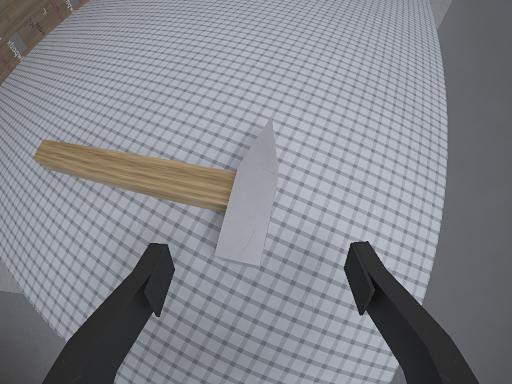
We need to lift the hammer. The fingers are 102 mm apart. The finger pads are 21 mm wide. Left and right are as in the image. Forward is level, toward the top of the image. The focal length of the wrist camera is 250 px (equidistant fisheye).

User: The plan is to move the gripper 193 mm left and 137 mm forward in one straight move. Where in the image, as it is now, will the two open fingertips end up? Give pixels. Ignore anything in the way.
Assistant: (36, 111) and (104, 95)

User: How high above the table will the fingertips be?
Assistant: 51 mm

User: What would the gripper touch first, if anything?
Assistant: Nothing
